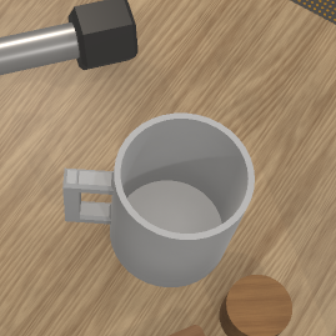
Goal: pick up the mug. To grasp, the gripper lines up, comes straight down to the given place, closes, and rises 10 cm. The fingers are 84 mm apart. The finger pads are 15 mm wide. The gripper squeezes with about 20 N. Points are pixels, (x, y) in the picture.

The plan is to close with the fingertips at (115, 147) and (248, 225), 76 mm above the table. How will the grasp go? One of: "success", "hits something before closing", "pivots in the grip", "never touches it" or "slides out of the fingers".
success
